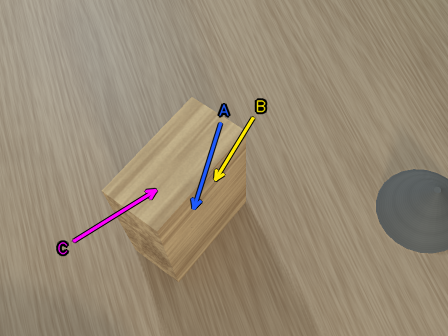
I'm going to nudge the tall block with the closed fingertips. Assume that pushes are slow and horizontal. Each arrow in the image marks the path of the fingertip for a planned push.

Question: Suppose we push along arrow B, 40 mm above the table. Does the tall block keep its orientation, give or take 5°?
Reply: No
